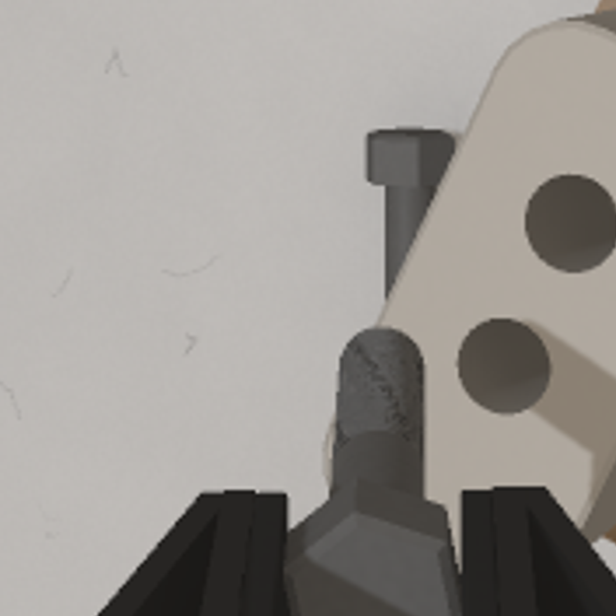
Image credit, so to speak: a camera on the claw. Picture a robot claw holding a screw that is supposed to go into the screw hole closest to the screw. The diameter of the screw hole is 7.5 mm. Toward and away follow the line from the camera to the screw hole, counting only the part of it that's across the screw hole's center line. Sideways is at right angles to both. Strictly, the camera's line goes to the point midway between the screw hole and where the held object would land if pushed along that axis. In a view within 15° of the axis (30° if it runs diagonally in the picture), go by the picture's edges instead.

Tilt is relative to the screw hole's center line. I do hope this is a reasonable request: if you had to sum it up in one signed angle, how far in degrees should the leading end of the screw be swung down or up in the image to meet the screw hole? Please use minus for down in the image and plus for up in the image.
-18°

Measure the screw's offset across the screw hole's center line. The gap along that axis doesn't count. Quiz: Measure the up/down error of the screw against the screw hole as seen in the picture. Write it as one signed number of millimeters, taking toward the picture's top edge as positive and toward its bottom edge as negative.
+4 mm

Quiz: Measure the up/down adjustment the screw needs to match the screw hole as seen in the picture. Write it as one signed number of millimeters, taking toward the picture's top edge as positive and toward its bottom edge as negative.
-4 mm

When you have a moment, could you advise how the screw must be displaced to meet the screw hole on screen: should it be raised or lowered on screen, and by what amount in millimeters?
Lowered, 4 mm

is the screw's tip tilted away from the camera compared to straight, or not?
yes

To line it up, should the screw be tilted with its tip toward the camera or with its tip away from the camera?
Tilt it 12° with its tip toward the camera.
